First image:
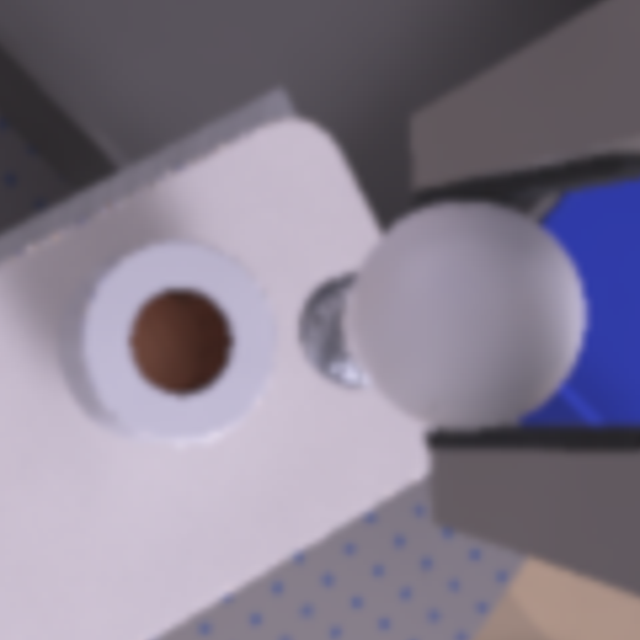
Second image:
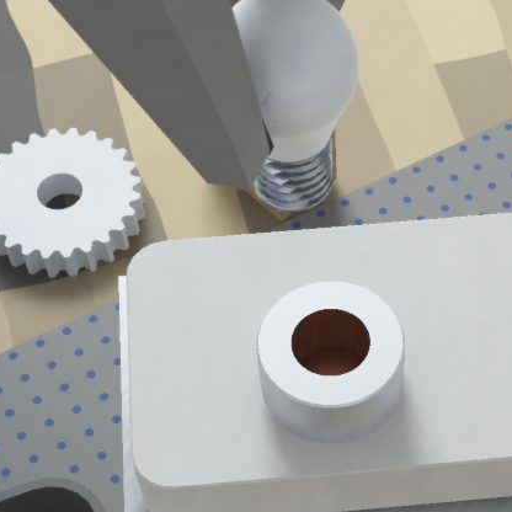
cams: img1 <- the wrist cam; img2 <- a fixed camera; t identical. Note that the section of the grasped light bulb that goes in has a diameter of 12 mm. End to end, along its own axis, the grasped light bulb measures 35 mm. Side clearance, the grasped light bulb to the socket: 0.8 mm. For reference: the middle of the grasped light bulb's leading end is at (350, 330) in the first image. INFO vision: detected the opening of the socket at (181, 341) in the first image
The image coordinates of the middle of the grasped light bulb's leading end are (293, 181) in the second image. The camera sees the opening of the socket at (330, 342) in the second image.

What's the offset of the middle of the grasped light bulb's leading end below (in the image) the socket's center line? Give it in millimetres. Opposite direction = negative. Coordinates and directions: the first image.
1.3

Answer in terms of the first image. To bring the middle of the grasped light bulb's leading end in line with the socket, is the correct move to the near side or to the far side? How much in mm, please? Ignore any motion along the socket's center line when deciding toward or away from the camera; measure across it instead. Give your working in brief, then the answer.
The first image: leading end at (350, 330), socket at (181, 341)
The second image: leading end at (293, 181), socket at (330, 342)
Let g be the gap along the axis, d the offset away from the first image's camera, and s the offset downward in the first image
s ≈ 1.3 mm
In the first image it looks 17.1 mm out along the axis: 0.3 g + 0.95 d - 0.01 s = 17.1
In the second image it looks 23.8 mm out along the axis: 0.53 g + 0.26 d + 0.81 s = 23.8
Solving: g = 40.3 mm, d = 5.3 mm
Final answer: near side, 5.3 mm

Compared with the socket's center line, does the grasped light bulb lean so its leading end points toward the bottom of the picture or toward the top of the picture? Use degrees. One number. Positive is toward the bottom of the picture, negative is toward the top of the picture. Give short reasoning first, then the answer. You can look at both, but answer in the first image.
Leading end at (350, 330)
30 mm back along its center line: (493, 312)
If it were straight, that would be at (493, 312)
The difference has a component of 0.0 px toward the bottom of the picture
At about 11.92 px/mm, that's 0.0 / 11.92 = 0.0 mm
Its rear end leans asin(0.0 / 30) = 0° that way
Final answer: 0
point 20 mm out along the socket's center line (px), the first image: (235, 333)
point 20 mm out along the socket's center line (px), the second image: (327, 275)
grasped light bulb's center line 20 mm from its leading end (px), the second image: (286, 89)
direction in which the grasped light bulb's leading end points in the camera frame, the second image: [0.00, 0.47, 0.88]
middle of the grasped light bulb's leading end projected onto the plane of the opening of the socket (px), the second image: (304, 329)
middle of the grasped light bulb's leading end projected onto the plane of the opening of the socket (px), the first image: (221, 346)
